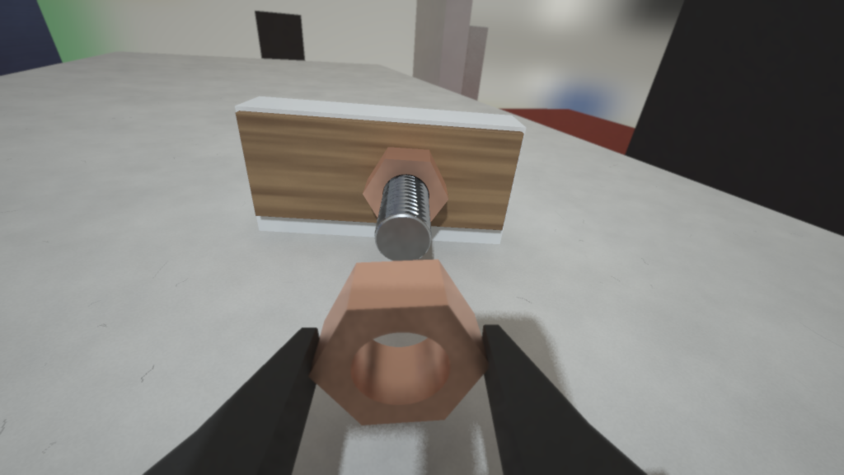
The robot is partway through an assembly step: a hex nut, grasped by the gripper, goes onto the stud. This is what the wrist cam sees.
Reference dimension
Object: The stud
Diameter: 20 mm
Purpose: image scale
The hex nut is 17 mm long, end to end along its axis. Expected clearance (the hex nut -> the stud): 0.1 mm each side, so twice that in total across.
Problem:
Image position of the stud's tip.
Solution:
(403, 240)

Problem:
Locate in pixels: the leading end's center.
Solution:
(400, 316)

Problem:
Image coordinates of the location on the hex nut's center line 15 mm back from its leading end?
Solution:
(400, 363)

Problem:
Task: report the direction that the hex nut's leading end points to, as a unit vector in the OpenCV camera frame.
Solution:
[-0.07, -0.44, 0.89]

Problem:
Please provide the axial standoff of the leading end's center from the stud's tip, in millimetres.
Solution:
35.8 mm

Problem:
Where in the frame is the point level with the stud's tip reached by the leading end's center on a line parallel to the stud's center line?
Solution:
(404, 240)

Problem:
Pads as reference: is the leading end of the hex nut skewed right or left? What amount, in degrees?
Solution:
left, 3°

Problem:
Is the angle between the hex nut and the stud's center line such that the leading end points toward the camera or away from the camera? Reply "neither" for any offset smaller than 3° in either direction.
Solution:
away

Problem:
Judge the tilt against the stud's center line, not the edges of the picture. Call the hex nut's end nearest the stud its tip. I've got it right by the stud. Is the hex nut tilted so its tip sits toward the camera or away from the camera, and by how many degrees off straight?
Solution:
Tip away from the camera, 5°

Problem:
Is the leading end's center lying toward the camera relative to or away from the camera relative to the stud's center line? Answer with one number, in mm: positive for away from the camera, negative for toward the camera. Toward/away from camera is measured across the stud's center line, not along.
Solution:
0.0

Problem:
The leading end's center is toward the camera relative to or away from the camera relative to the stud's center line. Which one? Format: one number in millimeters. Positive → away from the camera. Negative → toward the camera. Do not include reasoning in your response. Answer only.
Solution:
0.0

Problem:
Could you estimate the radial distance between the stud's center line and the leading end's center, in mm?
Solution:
0.5 mm
